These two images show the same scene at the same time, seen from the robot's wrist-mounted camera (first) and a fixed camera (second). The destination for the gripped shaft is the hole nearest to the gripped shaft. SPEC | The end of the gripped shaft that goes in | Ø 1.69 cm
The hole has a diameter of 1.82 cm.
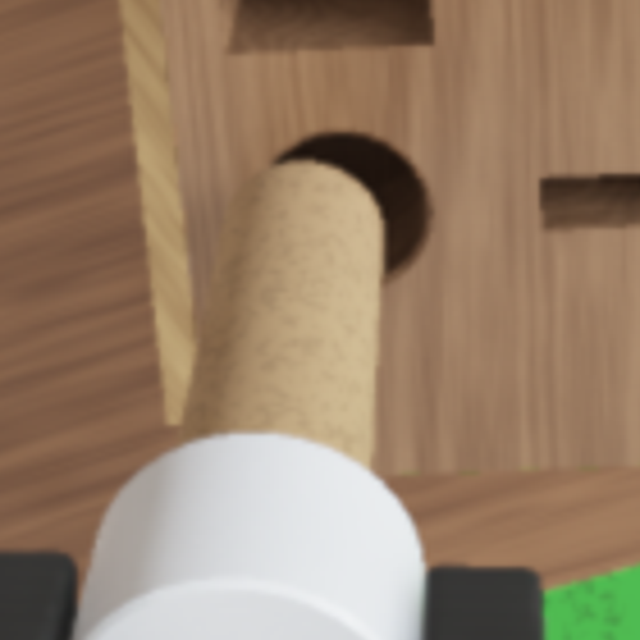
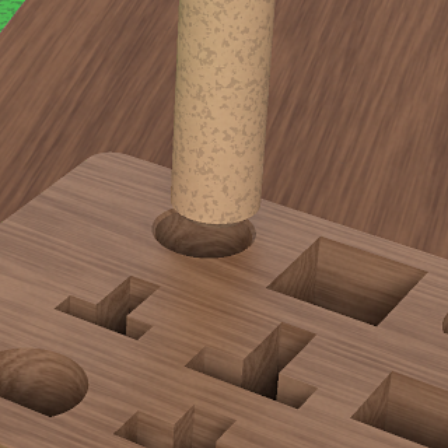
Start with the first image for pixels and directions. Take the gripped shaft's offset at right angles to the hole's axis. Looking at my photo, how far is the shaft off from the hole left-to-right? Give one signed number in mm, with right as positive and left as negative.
-4 mm

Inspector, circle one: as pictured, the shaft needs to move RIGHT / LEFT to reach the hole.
Right

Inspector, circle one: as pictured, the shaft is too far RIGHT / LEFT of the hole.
Left

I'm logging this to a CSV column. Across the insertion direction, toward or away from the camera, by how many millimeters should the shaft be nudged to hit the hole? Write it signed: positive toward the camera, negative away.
1

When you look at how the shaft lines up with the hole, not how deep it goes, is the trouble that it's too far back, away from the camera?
Yes
